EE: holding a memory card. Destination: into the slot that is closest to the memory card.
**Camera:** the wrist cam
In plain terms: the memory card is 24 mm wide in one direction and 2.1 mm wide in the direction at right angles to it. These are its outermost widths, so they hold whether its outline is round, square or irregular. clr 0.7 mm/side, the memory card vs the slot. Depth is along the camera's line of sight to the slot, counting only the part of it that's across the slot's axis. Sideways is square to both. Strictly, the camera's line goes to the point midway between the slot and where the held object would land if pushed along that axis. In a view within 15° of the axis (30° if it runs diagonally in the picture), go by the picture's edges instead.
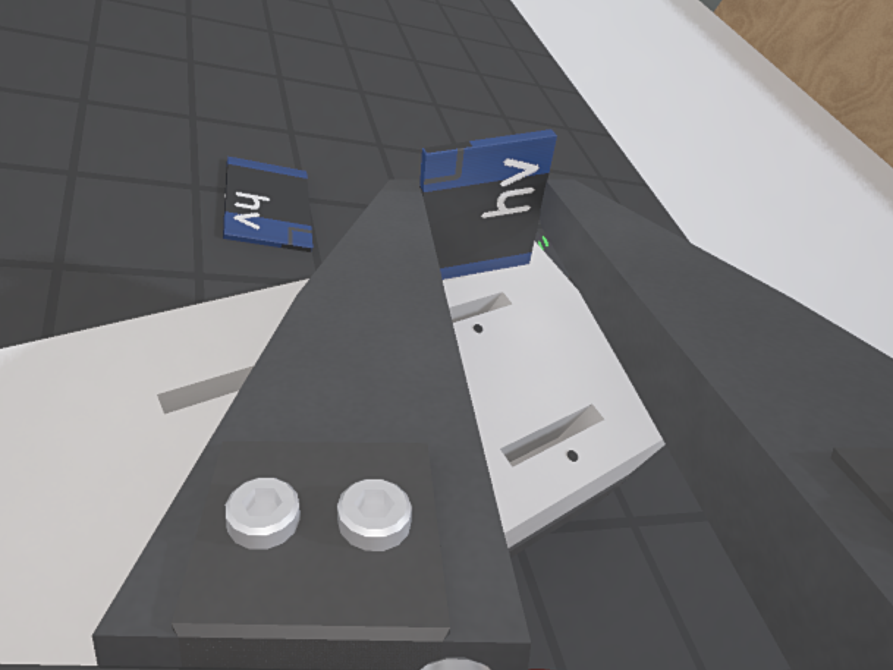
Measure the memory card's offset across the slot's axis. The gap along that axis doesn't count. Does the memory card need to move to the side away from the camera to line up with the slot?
No

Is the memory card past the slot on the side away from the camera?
Yes

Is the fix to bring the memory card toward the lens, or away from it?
Toward the lens, 6.0 mm.

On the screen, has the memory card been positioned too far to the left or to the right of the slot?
It has been positioned too far to the left.

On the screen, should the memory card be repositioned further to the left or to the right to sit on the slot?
It should be repositioned further to the right.

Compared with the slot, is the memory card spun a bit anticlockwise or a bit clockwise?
clockwise

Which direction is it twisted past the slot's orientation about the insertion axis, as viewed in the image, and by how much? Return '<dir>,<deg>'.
clockwise,18

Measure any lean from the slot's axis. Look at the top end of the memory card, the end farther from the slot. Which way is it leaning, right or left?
Left

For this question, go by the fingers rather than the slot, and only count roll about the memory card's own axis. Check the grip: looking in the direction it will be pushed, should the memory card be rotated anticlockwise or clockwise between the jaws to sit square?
It should be rotated clockwise between the jaws.

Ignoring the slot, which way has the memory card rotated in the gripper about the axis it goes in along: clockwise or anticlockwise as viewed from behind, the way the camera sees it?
anticlockwise
